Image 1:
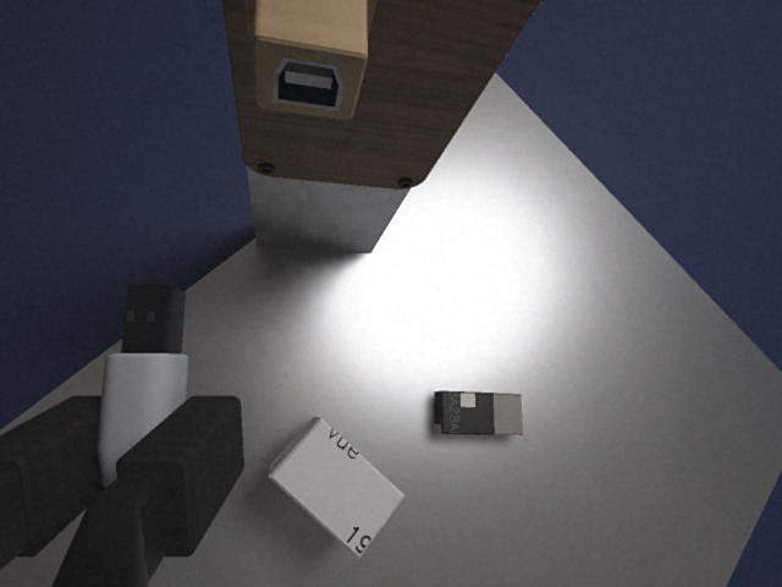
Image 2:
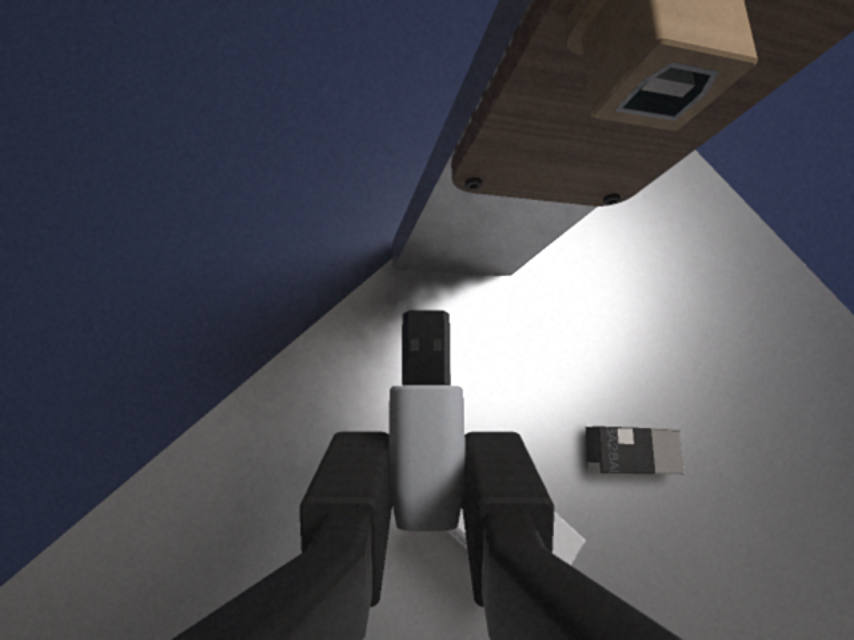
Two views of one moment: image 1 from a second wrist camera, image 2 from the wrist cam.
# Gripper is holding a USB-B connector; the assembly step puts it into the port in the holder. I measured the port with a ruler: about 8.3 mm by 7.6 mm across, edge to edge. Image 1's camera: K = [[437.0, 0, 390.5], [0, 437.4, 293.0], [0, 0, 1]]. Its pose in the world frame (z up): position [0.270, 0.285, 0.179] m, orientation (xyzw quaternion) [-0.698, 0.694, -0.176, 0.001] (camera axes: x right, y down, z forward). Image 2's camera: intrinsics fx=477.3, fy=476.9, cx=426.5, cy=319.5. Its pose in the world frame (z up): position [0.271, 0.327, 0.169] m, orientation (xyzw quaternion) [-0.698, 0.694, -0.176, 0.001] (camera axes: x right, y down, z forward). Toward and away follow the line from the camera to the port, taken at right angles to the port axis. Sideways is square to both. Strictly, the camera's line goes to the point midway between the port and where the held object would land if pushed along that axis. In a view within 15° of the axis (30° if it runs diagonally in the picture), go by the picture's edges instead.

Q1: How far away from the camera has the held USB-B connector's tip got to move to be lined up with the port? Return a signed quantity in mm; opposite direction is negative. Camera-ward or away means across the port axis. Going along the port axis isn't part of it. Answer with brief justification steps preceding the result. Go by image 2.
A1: Image 2: tip at [426, 313], port at [668, 92]
Image 1: tip at [154, 287], port at [308, 85]
Let g be the gap along the axis, d the offset away from image 2's camera, and s the offset to the right in image 2
s ≈ -36.8 mm
In image 2 it looks 20.5 mm out along the axis: 0.82 g + 0.55 d + 0.17 s = 20.5
In image 1 it looks -26.4 mm across the axis (right is positive): 0.43 d + 0.9 s = -26.4
Solving: g = 22.1 mm, d = 15.6 mm
So: -15.6
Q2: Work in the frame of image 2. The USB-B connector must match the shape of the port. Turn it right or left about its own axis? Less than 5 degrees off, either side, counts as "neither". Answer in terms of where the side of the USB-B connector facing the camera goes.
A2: right
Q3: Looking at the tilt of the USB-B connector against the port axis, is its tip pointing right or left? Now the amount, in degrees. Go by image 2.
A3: right, 2 degrees
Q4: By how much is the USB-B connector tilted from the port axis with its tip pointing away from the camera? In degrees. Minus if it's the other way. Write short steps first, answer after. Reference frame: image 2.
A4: Tip at [426, 313]
30 mm back along its center line: [427, 502]
If it were straight, that would be at [431, 505]
The difference has a component of 4.2 px farther from the camera
At about 1.78 px/mm, that's 4.2 / 1.78 = 2.4 mm
Its tail end leans asin(2.4 / 30) = 5° that way, so its tip points closer to the camera
So: -5
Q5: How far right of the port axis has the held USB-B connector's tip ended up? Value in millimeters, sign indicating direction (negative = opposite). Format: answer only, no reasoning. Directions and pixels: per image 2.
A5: -36.8
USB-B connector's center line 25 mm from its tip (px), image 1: [142, 430]
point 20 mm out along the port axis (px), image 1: [305, 216]
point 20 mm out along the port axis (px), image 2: [693, 236]
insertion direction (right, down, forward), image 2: [-0.02, -0.97, 0.25]
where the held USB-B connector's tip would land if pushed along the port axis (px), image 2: [423, 193]
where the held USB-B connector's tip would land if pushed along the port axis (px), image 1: [167, 177]
